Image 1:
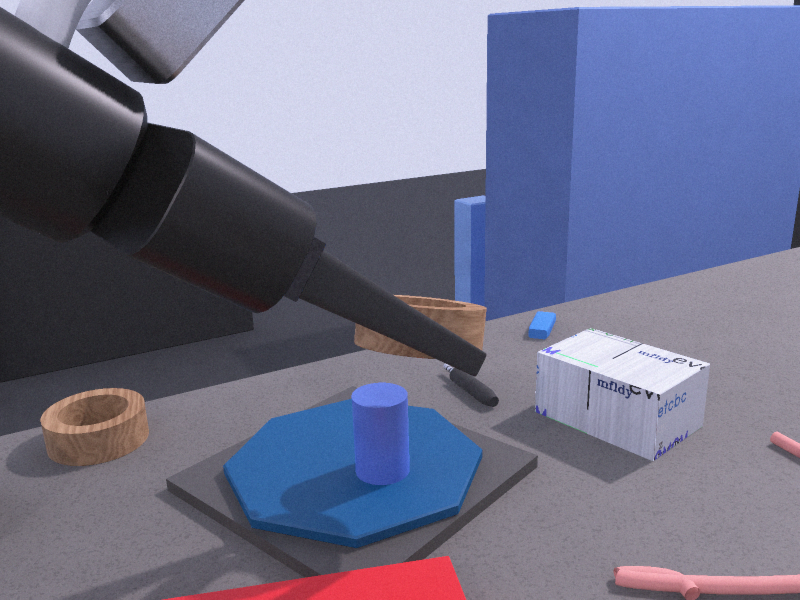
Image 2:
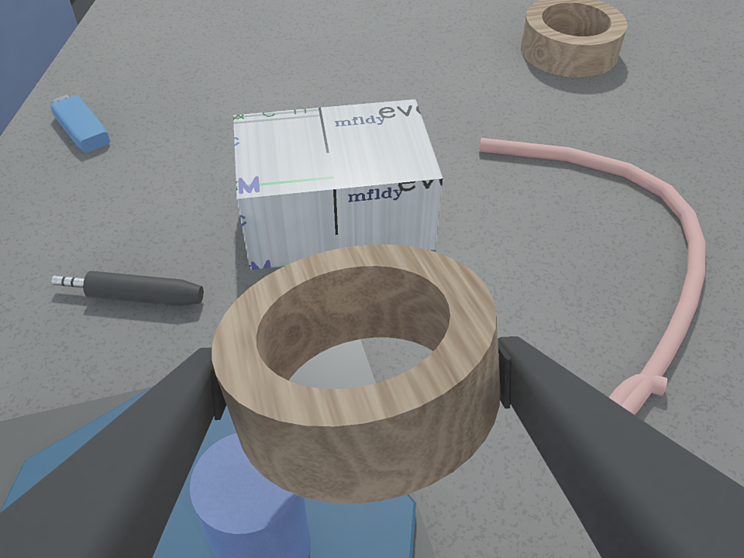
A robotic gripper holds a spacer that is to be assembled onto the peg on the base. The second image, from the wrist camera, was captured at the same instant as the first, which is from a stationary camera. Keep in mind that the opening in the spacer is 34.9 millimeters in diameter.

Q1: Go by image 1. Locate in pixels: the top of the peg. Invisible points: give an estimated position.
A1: (379, 394)
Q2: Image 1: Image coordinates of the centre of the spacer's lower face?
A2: (417, 347)
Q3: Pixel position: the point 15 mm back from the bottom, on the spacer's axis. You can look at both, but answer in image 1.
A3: (421, 310)
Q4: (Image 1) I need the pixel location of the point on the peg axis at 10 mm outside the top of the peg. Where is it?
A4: (378, 374)
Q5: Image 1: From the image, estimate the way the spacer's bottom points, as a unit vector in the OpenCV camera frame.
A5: [-0.09, 0.99, 0.08]
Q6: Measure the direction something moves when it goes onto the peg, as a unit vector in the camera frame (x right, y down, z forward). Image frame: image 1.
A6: [0.03, 0.94, 0.33]
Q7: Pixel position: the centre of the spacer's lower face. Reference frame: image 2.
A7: (367, 395)
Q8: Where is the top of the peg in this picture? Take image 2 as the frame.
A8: (245, 479)
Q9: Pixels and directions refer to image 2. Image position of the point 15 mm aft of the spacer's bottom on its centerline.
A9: (355, 335)
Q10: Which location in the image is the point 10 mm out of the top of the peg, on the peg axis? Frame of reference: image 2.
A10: (239, 458)
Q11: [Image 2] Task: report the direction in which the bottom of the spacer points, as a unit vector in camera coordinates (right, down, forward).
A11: [0.14, 0.82, 0.56]
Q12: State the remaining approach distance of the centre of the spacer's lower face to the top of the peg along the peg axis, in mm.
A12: 30.9 mm
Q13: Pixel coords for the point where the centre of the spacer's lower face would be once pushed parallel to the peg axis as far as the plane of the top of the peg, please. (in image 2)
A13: (367, 470)
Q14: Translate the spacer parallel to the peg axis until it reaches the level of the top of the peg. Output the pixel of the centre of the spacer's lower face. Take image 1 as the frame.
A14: (419, 417)
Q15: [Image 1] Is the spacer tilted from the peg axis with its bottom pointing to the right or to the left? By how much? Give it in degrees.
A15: left, 7°
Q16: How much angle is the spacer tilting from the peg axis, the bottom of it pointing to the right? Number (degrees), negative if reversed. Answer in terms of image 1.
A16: -7
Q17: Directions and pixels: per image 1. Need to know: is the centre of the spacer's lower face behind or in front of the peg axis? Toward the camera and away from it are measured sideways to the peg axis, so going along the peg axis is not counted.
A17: in front
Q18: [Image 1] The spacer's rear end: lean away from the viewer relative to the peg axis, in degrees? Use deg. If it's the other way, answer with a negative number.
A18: 14
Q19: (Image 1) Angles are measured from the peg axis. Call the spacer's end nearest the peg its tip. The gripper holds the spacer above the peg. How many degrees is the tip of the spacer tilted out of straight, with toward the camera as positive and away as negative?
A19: +14°
